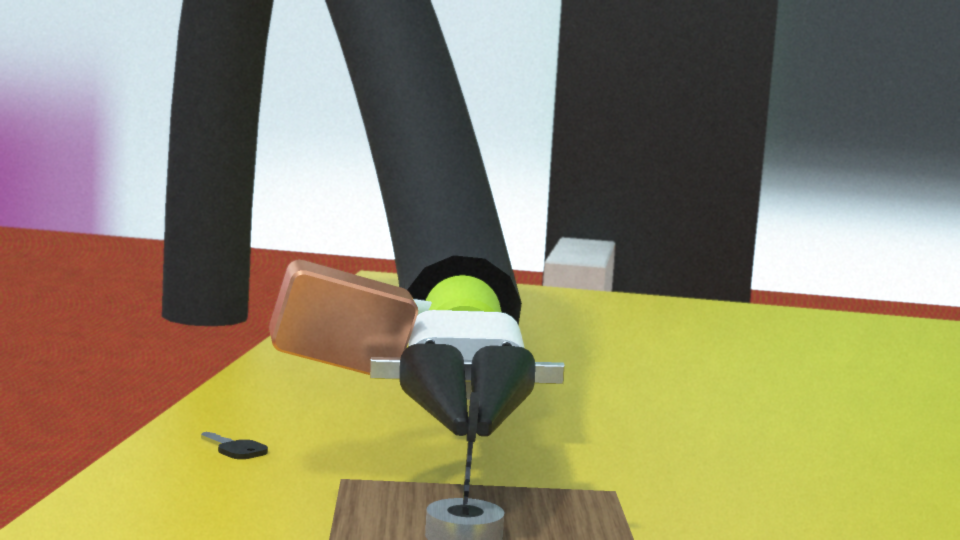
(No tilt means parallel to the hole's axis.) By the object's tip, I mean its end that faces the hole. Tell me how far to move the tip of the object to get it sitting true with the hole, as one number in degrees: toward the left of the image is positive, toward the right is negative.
-1.8°
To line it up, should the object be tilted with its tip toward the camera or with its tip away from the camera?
Tilt it 15.9° with its tip away from the camera.
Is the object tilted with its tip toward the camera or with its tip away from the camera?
It's tilted 15.9° with its tip toward the camera.
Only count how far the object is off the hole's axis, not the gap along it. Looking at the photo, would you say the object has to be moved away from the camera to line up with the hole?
No
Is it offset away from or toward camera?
Away
